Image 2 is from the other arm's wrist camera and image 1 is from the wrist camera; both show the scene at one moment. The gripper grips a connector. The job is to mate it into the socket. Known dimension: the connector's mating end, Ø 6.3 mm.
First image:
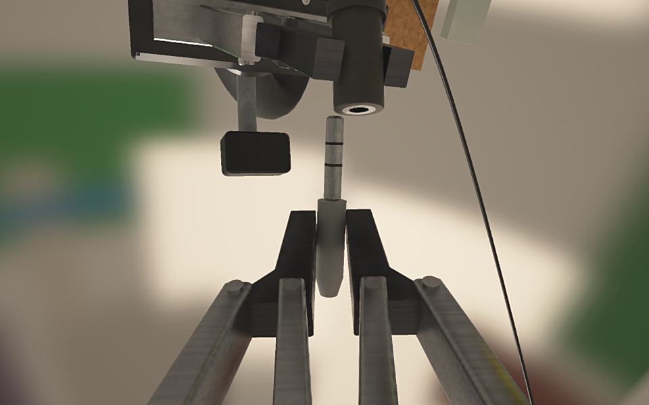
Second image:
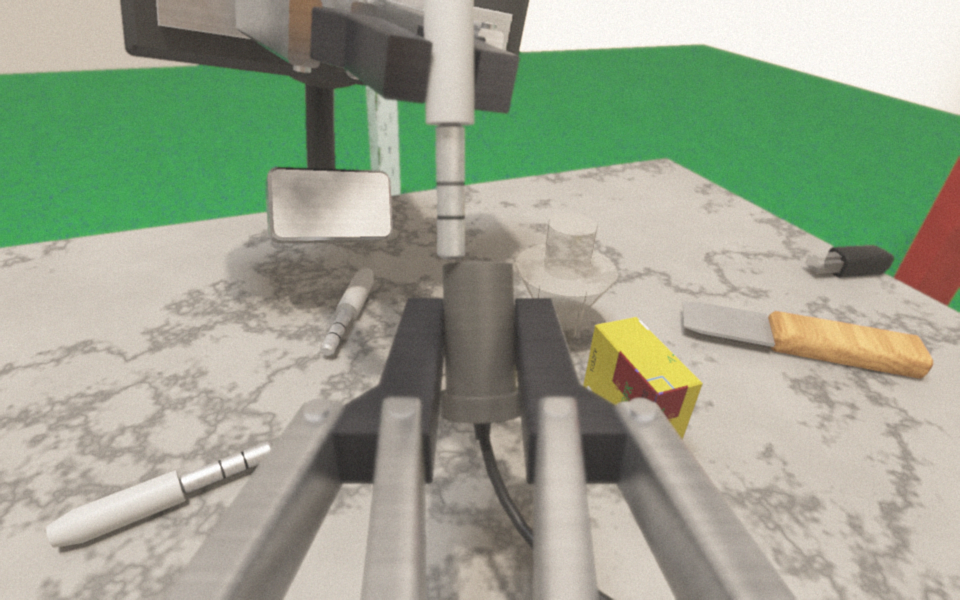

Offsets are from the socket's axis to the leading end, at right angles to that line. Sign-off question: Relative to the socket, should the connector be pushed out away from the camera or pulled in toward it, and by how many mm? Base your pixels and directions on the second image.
Out away from the camera, 6 mm
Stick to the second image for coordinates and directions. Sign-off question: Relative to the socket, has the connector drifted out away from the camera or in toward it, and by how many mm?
In toward the camera, 6 mm
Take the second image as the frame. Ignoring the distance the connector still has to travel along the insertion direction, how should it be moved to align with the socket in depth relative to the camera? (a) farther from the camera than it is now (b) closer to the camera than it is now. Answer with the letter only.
a
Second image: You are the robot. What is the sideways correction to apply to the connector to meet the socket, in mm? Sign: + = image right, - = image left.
+6 mm
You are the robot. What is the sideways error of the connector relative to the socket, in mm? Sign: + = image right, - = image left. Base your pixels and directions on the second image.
-6 mm
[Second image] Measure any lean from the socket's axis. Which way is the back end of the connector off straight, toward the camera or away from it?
Toward the camera, by 12°.
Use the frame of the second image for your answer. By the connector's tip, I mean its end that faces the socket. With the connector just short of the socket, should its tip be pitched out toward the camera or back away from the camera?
Out toward the camera
